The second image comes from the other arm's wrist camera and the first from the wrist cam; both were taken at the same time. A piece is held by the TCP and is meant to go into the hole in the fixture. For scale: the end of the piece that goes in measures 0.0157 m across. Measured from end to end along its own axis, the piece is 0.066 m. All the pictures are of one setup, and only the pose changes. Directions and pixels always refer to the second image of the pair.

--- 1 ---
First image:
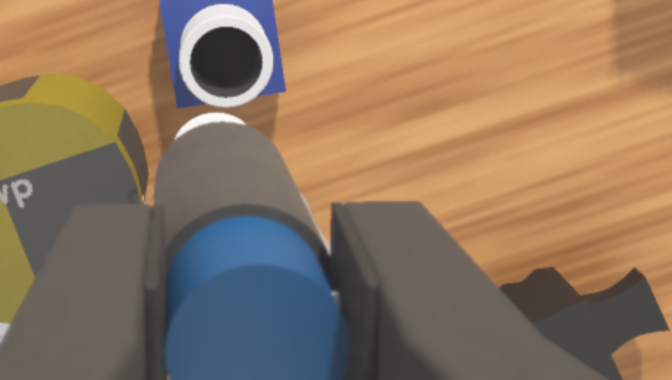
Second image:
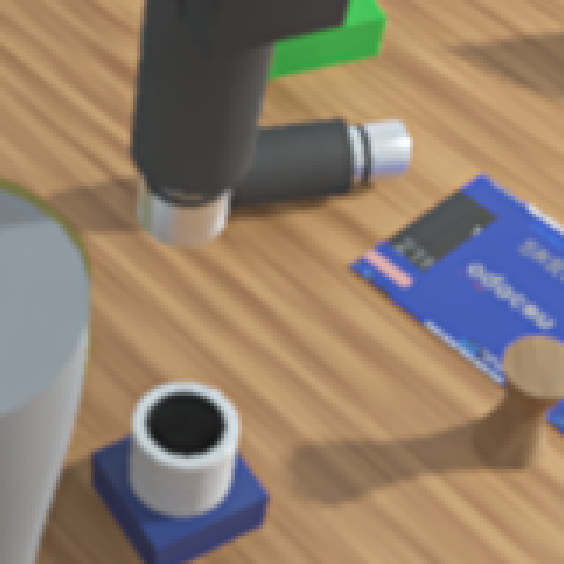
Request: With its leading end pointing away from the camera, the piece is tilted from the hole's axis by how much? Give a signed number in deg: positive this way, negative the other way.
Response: 1
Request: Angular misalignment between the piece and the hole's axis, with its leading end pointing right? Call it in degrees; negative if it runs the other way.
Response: -2
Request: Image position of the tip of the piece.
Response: [180, 216]

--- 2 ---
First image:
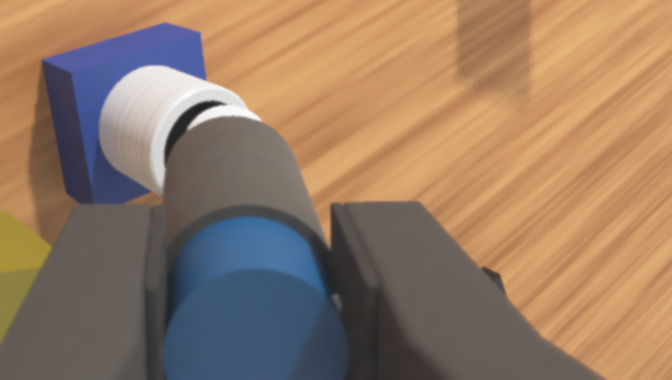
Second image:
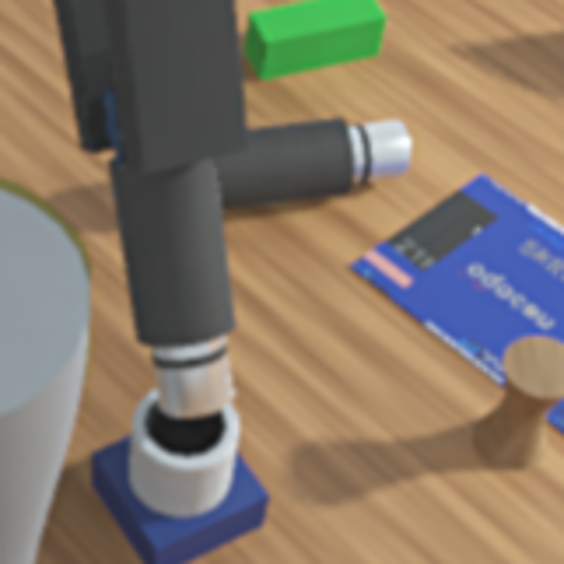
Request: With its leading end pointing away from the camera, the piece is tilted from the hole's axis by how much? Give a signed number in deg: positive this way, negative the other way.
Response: -31
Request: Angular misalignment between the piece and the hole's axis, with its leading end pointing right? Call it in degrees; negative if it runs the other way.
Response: 14
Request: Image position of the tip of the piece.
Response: [196, 402]

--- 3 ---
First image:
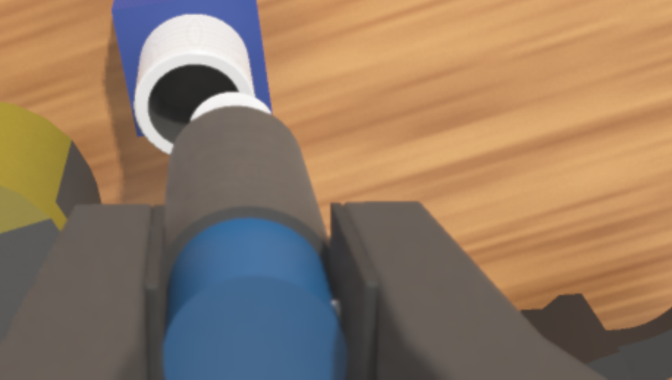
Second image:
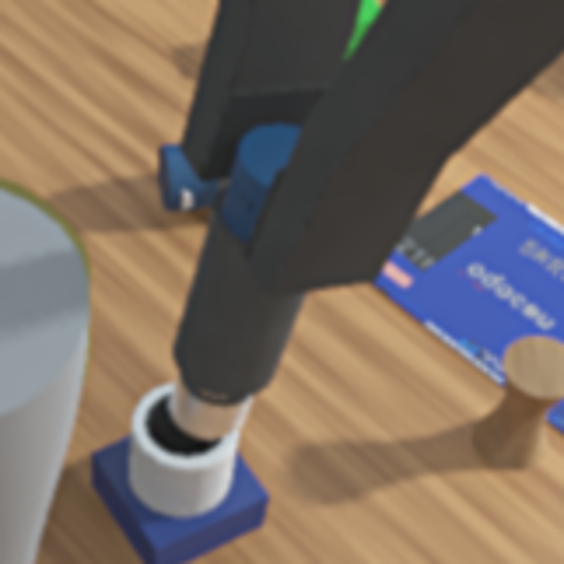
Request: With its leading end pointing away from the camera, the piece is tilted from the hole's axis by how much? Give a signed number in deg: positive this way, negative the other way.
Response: -5
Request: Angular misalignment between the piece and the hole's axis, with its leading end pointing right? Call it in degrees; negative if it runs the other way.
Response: -7
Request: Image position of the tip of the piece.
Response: [206, 410]

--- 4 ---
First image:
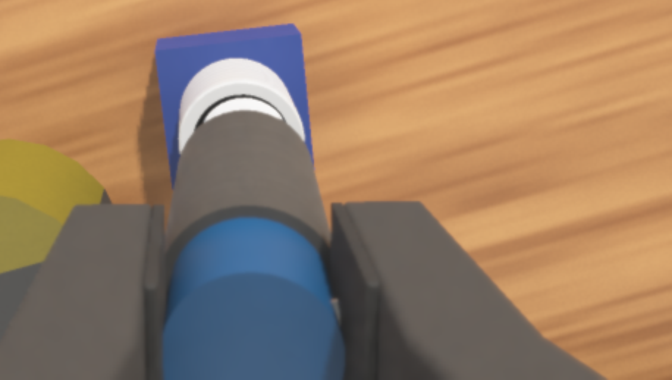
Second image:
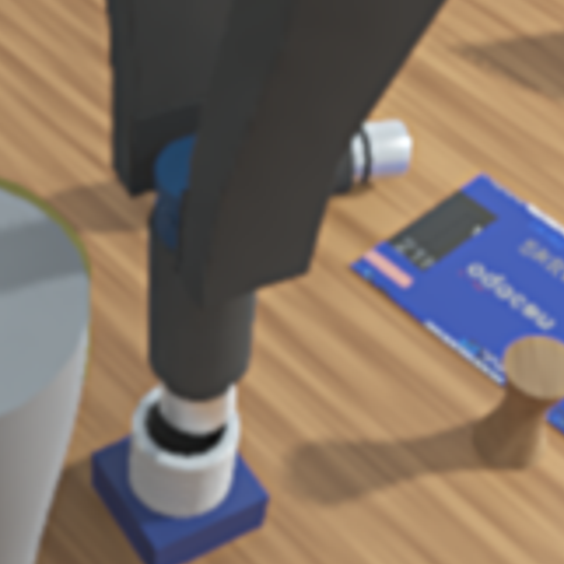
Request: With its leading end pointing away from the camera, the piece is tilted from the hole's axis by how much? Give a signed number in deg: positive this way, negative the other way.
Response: -2
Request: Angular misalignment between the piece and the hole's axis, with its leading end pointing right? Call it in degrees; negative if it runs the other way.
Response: 3
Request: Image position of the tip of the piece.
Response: [196, 404]
